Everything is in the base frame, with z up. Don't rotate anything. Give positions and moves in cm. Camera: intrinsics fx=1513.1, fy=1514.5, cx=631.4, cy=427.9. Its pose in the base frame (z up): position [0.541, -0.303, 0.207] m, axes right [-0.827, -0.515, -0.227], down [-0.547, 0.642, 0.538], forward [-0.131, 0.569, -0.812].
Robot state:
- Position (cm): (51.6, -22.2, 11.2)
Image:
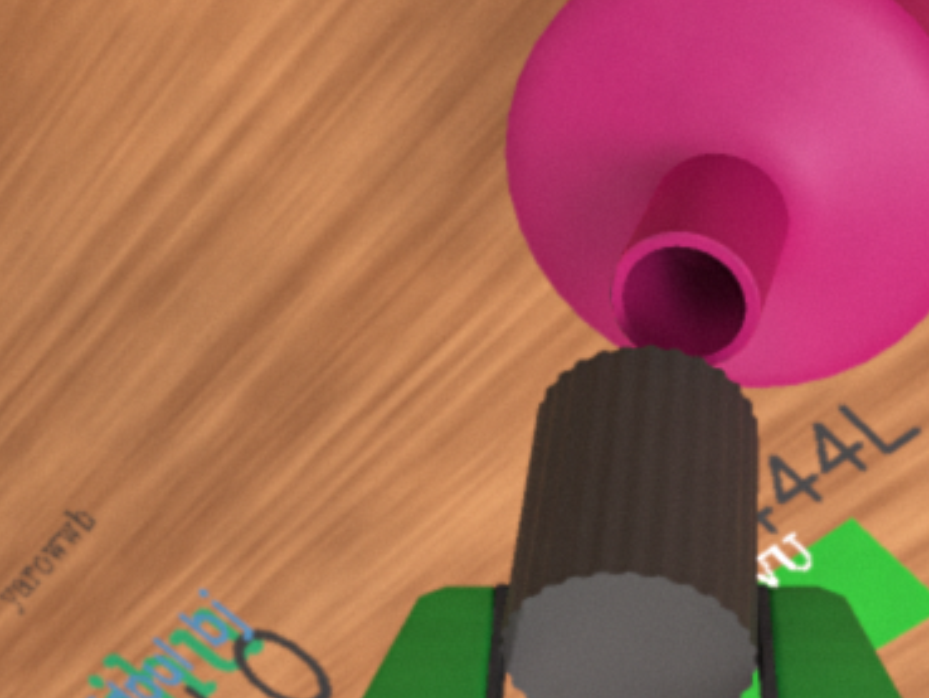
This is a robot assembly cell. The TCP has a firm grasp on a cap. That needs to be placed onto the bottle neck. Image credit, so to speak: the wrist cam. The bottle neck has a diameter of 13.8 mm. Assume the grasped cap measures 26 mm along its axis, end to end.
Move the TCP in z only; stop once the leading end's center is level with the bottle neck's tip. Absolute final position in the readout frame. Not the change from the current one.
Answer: (51.6, -22.2, 10.8)
